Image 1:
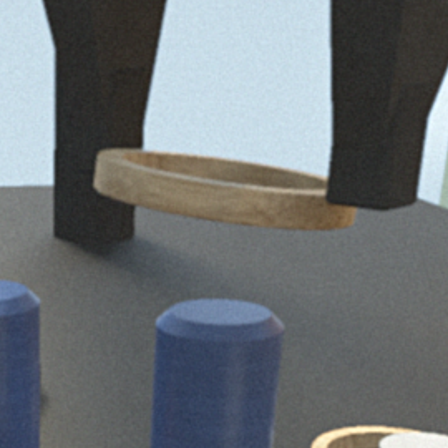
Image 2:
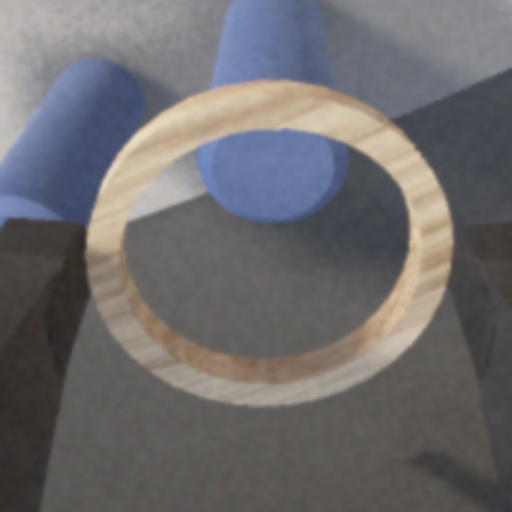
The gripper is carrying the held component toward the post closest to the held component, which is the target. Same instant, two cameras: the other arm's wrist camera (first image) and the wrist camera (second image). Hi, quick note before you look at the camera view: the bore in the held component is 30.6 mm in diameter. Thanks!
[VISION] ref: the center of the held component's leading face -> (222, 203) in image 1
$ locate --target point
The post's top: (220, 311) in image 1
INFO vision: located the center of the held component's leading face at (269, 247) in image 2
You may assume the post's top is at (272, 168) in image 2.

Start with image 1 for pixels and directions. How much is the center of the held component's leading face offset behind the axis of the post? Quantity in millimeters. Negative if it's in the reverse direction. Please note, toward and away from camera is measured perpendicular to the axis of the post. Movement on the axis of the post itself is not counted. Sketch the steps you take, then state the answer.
Image 1: leading end at (222, 203), post at (220, 311)
Image 2: leading end at (269, 247), post at (272, 168)
Let g be the gap along the axis, d the offset away from image 1's camera, and s the offset to the right in image 1
s ≈ -0.9 mm
In image 1 it looks 15.1 mm out along the axis: 0.97 g + 0.24 d = 15.1
In image 2 it looks 8.5 mm out along the axis: 0.49 g - 0.7 d - 0.52 s = 8.5
Solving: g = 15.7 mm, d = -0.5 mm
Answer: -0.5
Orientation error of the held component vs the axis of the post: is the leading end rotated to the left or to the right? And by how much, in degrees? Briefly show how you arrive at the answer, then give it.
Leading end at (222, 203)
10 mm back along its center line: (235, 130)
If it were straight, that would be at (227, 129)
The difference has a component of 8.5 px to the right
At about 7.26 px/mm, that's 8.5 / 7.26 = 1.2 mm
Its rear end leans asin(1.2 / 10) = 7° that way, so its leading end points to the left
Answer: left, 7°
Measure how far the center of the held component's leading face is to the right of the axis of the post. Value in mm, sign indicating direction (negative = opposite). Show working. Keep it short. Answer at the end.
Leading end at (222, 203), post at (220, 311)
Gap along the axis ≈ 15.7 mm
Pushed straight on, it lands at (214, 312)
Its miss has a component of 5.9 px to the left
Scale that way ≈ 6.75 px/mm
Offset = 5.9 / 6.75 = 0.9 mm
Answer: -0.9
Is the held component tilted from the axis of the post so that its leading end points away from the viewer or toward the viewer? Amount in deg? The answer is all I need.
toward, 2°
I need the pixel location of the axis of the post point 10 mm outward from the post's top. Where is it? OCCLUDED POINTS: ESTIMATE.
(225, 243)
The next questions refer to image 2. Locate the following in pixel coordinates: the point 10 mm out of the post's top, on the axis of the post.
(272, 211)
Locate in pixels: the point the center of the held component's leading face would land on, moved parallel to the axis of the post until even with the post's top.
(269, 174)
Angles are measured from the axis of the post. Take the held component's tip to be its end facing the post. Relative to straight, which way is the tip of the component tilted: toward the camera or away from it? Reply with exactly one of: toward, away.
away
